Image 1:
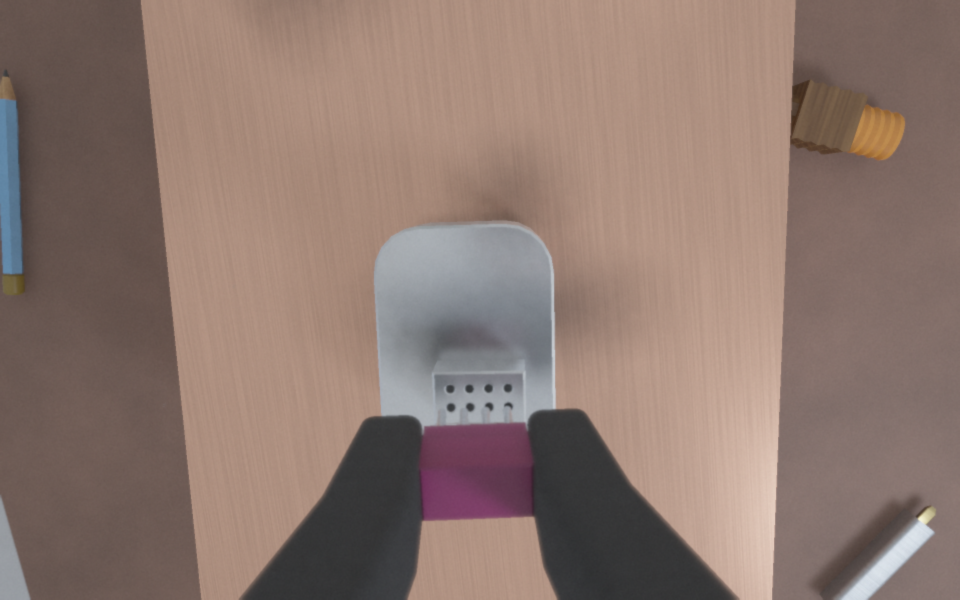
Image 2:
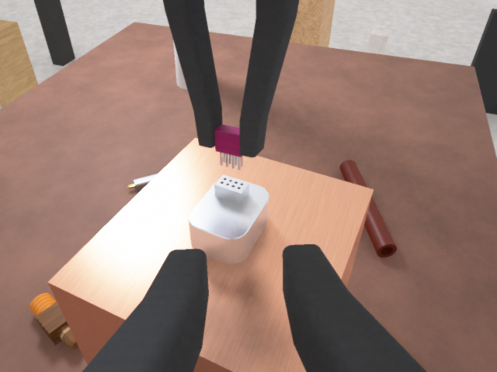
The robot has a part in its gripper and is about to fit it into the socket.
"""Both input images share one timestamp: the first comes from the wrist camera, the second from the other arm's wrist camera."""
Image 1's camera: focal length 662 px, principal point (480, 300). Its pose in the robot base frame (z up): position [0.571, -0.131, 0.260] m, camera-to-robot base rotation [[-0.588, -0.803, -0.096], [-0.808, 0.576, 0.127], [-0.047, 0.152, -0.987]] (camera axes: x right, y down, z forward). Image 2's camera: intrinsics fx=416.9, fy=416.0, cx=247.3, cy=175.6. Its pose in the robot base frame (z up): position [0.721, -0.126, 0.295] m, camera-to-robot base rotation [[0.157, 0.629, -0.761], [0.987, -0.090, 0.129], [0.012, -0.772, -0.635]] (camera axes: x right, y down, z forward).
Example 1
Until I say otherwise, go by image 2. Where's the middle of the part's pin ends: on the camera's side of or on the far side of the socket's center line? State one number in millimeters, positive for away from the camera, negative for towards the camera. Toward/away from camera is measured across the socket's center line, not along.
-0.1

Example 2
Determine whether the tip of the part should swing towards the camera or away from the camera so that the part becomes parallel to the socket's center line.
away

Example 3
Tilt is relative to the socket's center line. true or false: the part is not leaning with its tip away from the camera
true

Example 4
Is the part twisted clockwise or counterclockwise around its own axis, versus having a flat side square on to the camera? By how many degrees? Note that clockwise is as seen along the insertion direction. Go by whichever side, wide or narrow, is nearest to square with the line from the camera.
clockwise, 27.5 degrees

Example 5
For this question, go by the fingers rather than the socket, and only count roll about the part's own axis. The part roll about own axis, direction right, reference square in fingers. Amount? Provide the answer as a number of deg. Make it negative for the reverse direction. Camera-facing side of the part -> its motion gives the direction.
0.0

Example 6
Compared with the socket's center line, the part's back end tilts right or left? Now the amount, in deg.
right, 0.1 degrees

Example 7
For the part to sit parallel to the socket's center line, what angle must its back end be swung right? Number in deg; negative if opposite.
-0.1
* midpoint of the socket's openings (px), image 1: (479, 398)
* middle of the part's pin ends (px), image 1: (475, 421)
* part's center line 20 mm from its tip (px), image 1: (476, 488)
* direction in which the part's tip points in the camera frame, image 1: [-0.02, -0.27, 0.96]
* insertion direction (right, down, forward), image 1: [0.05, -0.15, 0.99]
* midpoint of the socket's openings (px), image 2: (231, 183)
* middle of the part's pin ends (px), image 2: (231, 165)
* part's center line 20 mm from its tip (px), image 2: (231, 132)
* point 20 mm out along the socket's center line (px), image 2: (231, 154)
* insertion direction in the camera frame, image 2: [-0.01, 0.77, 0.64]
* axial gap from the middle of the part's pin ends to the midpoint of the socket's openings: 12.5 mm
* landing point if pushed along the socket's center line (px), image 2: (231, 183)
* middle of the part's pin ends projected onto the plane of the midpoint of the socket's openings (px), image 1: (478, 398)

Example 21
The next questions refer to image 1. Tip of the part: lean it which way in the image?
Right

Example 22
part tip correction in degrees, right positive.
4.9
